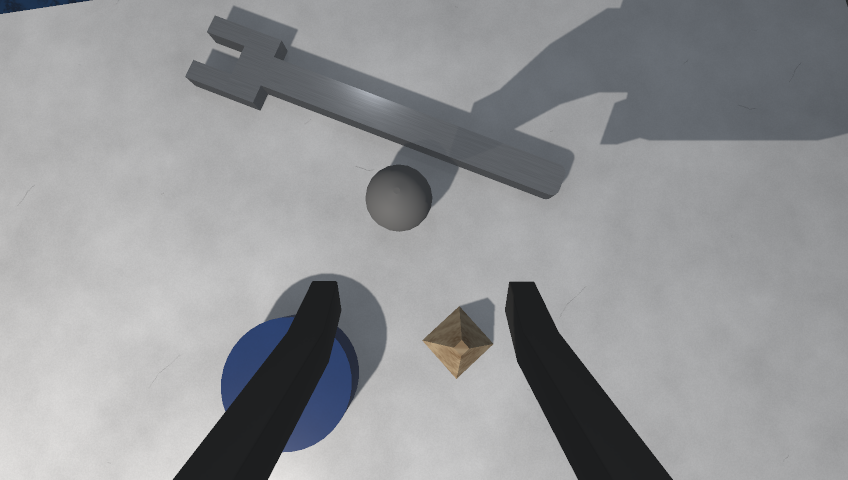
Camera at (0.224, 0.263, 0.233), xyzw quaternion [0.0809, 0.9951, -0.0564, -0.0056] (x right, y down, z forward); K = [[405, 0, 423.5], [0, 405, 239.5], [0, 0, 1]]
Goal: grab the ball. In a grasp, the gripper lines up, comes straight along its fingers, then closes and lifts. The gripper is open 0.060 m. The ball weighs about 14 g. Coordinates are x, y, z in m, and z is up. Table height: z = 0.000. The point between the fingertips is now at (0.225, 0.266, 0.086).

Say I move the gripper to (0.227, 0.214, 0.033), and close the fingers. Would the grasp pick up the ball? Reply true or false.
false

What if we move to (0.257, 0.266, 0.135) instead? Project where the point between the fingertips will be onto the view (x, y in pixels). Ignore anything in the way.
(291, 323)

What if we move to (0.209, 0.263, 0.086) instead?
(466, 280)

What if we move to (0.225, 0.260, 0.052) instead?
(419, 279)

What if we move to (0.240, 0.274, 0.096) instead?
(382, 328)

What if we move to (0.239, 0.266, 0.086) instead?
(385, 302)

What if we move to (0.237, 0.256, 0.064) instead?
(389, 275)

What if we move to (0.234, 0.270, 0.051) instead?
(403, 305)

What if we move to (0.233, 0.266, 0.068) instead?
(403, 298)
